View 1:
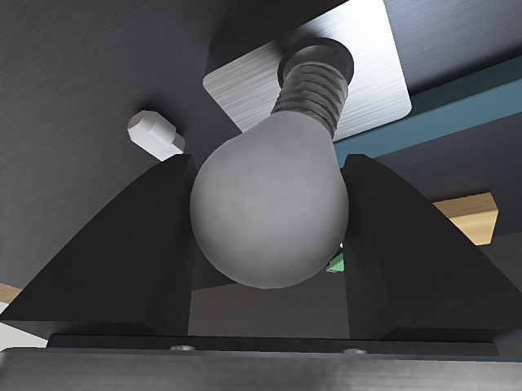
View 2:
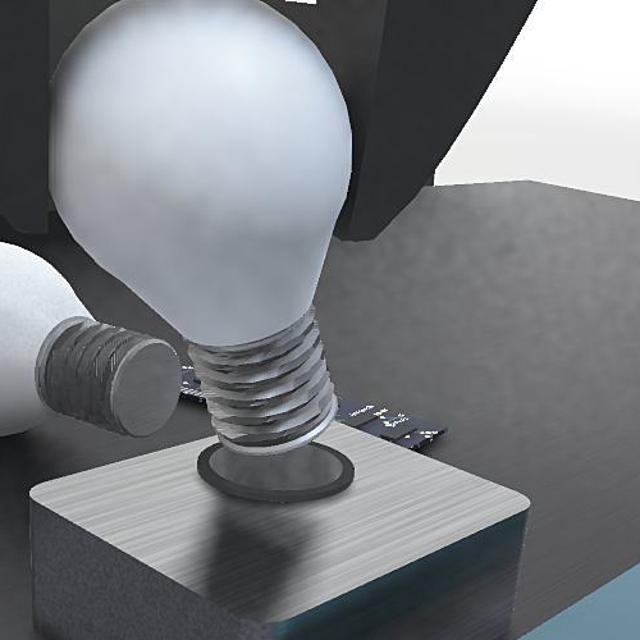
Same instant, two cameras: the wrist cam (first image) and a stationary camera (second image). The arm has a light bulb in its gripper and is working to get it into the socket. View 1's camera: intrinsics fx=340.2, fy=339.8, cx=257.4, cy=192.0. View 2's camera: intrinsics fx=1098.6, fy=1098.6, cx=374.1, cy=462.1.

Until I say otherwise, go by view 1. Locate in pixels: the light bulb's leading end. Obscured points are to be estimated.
(317, 84)
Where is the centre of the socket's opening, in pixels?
(315, 74)
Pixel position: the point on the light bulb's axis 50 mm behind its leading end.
(276, 189)
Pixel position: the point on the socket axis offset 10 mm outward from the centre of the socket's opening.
(317, 90)
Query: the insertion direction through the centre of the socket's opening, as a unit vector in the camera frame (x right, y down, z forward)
[0.02, -0.83, 0.56]
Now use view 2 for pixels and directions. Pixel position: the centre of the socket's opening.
(276, 463)
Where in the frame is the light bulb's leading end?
(277, 420)
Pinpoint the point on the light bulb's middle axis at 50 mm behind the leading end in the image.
(211, 190)
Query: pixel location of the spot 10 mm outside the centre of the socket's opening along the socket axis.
(279, 417)
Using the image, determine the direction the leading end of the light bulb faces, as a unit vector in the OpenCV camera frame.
[0.18, 0.79, 0.59]
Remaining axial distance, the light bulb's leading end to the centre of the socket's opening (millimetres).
8.8 mm
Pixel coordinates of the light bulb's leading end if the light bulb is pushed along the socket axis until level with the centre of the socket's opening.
(274, 460)
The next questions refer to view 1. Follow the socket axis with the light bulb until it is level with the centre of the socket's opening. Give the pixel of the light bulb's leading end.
(316, 71)
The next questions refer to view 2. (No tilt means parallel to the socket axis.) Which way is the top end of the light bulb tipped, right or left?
It's tipped left.
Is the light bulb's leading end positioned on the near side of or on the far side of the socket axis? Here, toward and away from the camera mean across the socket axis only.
Far side
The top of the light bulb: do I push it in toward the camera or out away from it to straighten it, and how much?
Out away from the camera, 14 degrees
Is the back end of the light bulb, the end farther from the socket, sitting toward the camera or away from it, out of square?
Toward the camera
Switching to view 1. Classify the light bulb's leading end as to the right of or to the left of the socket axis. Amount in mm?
Right, 0.4 mm
